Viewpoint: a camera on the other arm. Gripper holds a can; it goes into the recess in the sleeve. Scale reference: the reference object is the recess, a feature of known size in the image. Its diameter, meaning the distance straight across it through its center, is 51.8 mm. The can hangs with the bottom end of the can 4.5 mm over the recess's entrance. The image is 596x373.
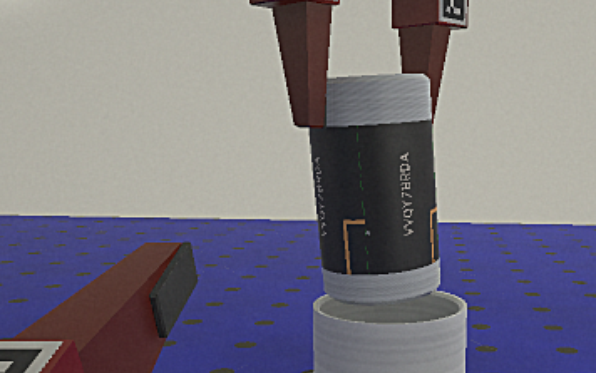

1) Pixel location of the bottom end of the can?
[383, 289]
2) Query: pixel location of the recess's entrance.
[390, 303]
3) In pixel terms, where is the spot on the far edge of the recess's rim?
[390, 287]
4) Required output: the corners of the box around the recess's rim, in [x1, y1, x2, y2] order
[320, 287, 459, 322]
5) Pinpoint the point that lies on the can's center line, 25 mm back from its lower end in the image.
[378, 224]
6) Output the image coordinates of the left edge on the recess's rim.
[320, 303]
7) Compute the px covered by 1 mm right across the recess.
2.7
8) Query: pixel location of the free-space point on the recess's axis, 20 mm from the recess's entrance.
[390, 250]
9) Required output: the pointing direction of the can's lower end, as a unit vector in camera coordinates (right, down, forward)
[0.06, 0.97, 0.24]
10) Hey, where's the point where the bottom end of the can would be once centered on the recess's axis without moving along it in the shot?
[390, 291]
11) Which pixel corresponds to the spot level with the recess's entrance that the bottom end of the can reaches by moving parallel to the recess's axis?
[383, 301]
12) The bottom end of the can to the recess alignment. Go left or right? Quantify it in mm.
3 mm right
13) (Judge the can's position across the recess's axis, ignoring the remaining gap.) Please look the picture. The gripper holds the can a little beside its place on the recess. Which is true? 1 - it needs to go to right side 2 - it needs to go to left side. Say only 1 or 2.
1
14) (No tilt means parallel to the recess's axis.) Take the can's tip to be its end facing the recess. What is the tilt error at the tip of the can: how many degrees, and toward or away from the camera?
2.7° away from the camera
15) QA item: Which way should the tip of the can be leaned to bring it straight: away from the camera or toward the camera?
The tip should be leaned 2.7° toward the camera.
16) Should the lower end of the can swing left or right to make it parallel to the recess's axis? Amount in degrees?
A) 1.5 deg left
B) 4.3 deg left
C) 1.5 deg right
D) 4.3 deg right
B
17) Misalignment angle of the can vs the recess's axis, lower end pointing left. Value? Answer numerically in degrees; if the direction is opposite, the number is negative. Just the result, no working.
-4.3
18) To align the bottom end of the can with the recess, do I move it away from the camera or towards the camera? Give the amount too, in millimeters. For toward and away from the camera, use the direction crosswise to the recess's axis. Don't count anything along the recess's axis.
Hard to tell from this view: probably between 9 mm towards and 3 mm away. A closer look or another angle would help.
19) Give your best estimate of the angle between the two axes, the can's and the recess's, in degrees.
5.1
